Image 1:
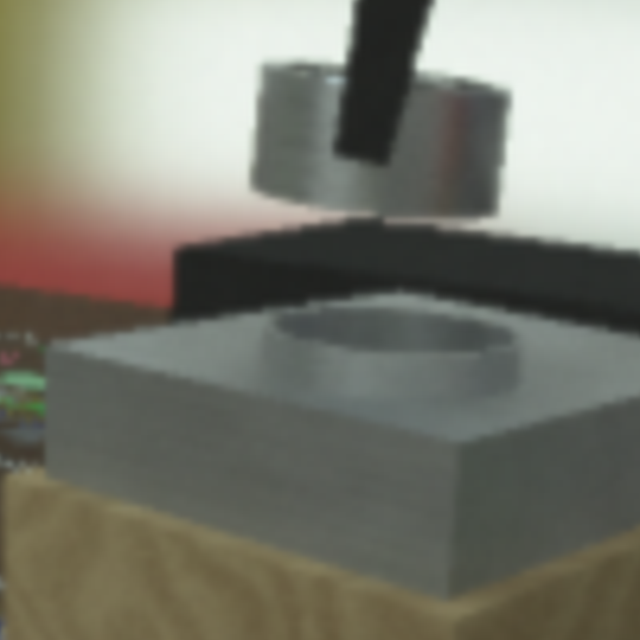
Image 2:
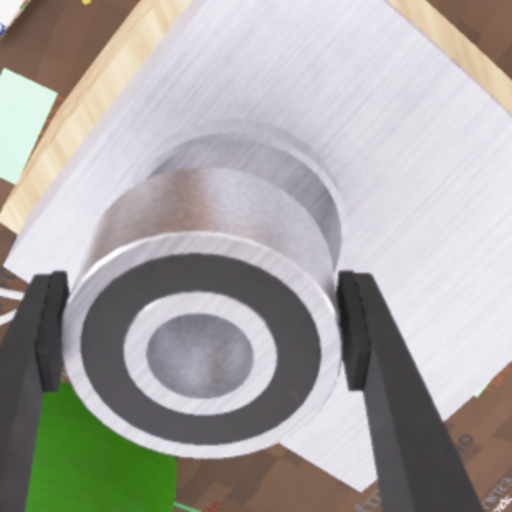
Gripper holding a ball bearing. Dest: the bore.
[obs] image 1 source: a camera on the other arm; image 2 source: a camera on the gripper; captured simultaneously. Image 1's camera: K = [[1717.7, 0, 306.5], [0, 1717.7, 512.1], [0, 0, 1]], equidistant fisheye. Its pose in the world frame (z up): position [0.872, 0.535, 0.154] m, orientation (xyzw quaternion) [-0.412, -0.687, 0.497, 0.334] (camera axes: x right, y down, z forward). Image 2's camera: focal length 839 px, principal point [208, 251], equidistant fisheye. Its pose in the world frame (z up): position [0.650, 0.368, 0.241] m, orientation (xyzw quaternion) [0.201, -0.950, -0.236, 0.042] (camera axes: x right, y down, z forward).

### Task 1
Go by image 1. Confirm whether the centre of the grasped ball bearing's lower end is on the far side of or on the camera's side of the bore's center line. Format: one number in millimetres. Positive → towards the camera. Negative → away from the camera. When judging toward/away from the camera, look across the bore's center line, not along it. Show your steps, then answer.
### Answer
Image 1: leading end at [374, 197], bore at [393, 329]
Image 2: leading end at [207, 281], bore at [232, 242]
Let g be the gap along the axis, d the offset away from image 1's camera, and s the offset to the right in image 1
s ≈ -4.2 mm
In image 1 it looks 20.4 mm out along the axis: 0.98 g + 0.18 d = 20.4
In image 2 it looks -4.1 mm across the axis (right is positive): 1.0 d - 0.04 s = -4.1
Solving: g = 21.6 mm, d = -4.3 mm
So: 4.3
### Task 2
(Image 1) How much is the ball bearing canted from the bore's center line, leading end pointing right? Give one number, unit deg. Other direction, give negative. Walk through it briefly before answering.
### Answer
Leading end at [374, 197]
10 mm back along its center line: [380, 134]
If it were straight, that would be at [377, 134]
The difference has a component of 3.0 px right
At about 6.44 px/mm, that's 3.0 / 6.44 = 0.5 mm
Its rear end leans asin(0.5 / 10) = 3° that way, so its leading end points left
So: -3
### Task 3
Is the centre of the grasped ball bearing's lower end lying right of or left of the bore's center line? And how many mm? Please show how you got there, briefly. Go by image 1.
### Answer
Leading end at [374, 197], bore at [393, 329]
Gap along the axis ≈ 21.5 mm
Pushed straight in, it lands at [366, 332]
Its miss has a component of 26.5 px left
Scale that way ≈ 6.26 px/mm
Offset = 26.5 / 6.26 = 4.2 mm
So: left, 4.2 mm
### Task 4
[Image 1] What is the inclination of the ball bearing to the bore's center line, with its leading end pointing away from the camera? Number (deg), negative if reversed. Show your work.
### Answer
If it were straight, the ball bearing would be seen about 84° from end-on
It's seen about 82° from end-on
Its rear end leans 84 - 82 = 2° towards the camera, so its leading end points away from the camera
So: 2
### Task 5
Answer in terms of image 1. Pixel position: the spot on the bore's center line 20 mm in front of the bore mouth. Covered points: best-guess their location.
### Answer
[400, 205]
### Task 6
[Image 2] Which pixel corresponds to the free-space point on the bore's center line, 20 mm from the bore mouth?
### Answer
[234, 300]
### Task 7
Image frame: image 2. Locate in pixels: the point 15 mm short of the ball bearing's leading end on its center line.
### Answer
[201, 338]
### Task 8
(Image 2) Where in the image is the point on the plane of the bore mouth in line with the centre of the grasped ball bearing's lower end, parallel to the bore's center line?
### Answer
[209, 221]
